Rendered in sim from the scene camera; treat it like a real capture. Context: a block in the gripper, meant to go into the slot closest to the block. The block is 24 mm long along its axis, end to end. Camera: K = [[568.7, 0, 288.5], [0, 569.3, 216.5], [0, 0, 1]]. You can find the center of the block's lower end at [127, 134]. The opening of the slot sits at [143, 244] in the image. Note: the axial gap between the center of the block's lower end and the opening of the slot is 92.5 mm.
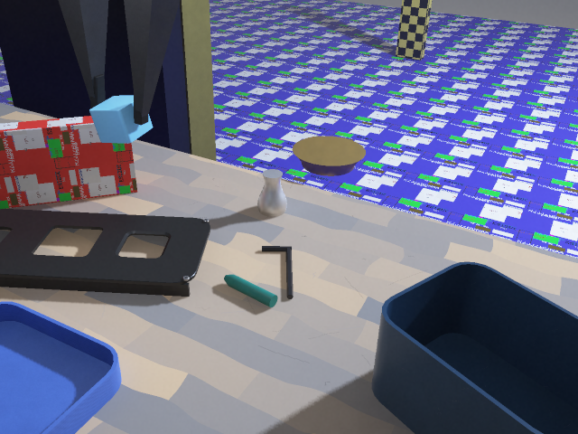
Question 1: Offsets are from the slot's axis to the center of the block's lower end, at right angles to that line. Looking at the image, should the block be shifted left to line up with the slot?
No

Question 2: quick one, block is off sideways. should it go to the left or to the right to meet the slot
to the right

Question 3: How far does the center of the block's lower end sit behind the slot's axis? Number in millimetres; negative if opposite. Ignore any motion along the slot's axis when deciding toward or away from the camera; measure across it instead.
0

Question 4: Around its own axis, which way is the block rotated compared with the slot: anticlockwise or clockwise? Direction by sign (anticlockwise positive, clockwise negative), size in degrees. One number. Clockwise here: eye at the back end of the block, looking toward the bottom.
-22

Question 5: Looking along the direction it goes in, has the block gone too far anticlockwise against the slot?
No
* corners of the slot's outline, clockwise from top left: [129, 231], [169, 233], [159, 257], [116, 254]
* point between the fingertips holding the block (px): [119, 115]
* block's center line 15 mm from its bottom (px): [120, 114]
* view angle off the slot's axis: 57°
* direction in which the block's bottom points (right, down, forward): [0.17, 0.85, 0.50]
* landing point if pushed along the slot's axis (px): [141, 244]
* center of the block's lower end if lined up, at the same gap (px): [129, 134]
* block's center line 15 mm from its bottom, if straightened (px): [124, 114]
